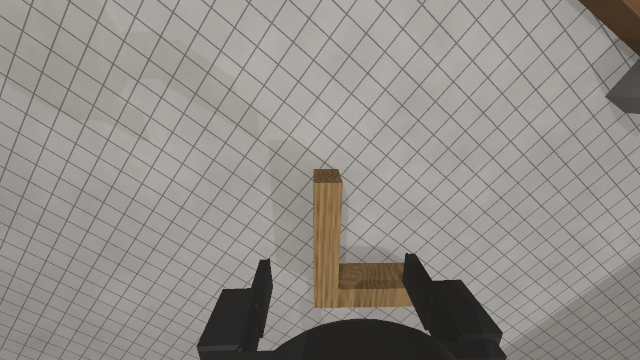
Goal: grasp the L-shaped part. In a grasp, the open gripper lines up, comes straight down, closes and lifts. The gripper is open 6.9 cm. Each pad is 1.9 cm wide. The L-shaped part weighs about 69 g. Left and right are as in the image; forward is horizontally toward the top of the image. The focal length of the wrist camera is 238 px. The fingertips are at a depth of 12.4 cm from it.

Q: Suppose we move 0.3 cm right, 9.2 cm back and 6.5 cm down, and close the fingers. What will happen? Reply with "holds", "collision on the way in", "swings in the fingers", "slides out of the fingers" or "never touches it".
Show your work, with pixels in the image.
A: Open fingertips: [293, 303] and [369, 300]
Their height above the table: 1.8 cm
Way in: a finger hits the L-shaped part at [374, 307].
Answer: collision on the way in
